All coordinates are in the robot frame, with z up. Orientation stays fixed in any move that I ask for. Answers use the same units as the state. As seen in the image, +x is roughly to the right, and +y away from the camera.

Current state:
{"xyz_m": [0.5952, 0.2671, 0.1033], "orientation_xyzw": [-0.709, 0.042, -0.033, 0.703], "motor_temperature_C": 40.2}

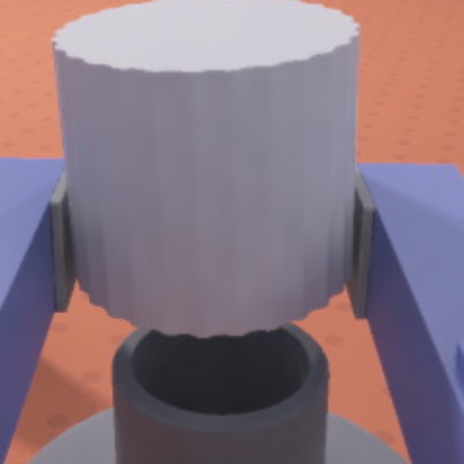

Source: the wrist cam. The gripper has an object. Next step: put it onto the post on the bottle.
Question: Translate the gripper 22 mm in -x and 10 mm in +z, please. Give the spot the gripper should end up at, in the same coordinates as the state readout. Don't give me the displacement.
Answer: [0.5732, 0.2671, 0.1133]
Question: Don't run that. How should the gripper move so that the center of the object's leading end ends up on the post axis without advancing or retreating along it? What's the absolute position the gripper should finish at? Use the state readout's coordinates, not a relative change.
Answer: [0.5955, 0.2622, 0.1033]
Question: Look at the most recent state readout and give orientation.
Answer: [-0.709, 0.042, -0.033, 0.703]
